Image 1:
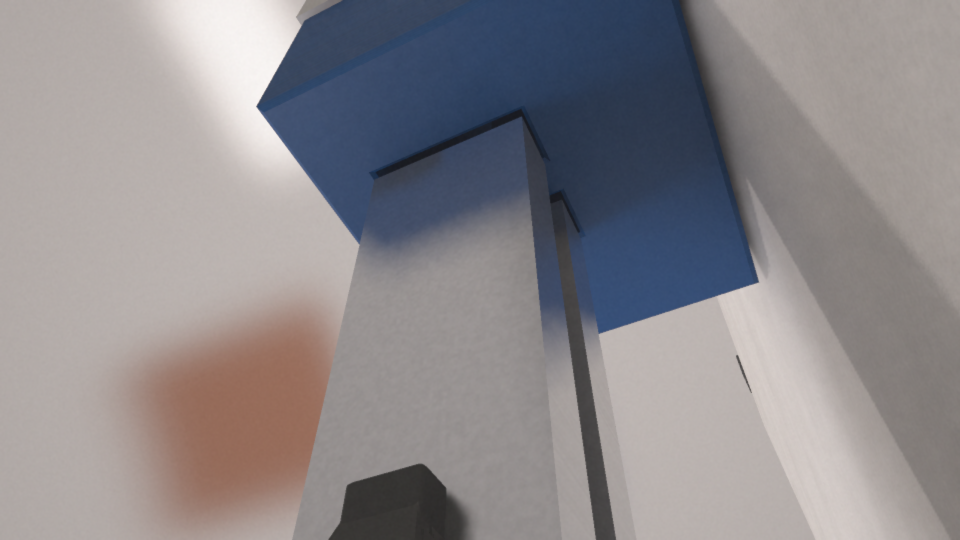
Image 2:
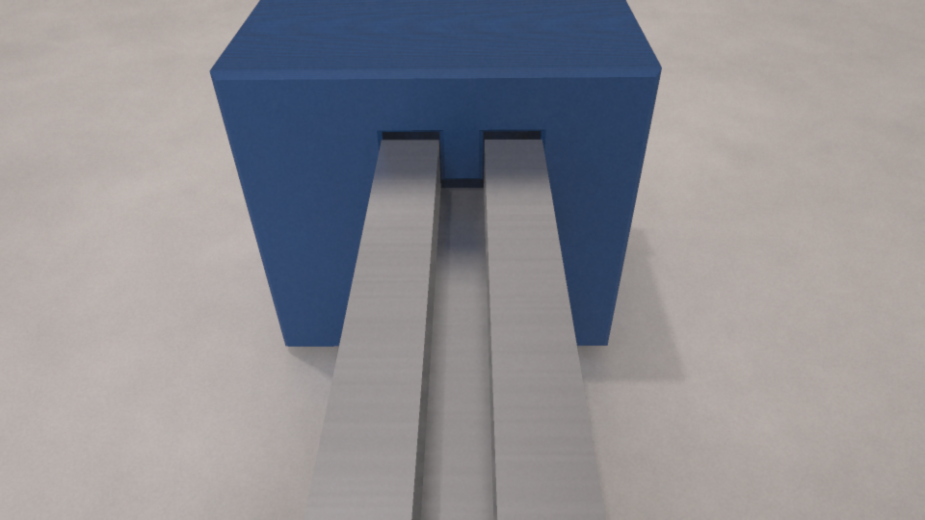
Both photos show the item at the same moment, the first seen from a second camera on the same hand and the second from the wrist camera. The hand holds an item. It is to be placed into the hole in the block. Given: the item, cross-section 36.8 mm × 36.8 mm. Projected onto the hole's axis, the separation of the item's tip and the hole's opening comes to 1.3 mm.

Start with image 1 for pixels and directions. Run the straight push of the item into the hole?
Yes. It's lined up and straight, so push it straight in.
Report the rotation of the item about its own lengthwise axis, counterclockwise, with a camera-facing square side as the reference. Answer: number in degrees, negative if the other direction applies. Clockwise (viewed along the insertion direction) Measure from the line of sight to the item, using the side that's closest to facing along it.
26
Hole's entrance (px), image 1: x=481, y=205
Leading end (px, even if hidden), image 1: x=481, y=208
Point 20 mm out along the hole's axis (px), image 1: x=481, y=257
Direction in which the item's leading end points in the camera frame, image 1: [0.00, -0.64, 0.77]
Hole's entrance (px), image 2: x=462, y=199
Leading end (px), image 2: x=462, y=202
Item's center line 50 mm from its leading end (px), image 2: x=460, y=355
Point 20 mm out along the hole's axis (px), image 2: x=461, y=250
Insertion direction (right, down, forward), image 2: [0.01, -0.65, 0.76]
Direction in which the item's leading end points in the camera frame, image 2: [0.01, -0.65, 0.76]
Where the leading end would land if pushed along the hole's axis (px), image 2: x=462, y=199
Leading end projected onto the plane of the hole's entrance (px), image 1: x=481, y=205
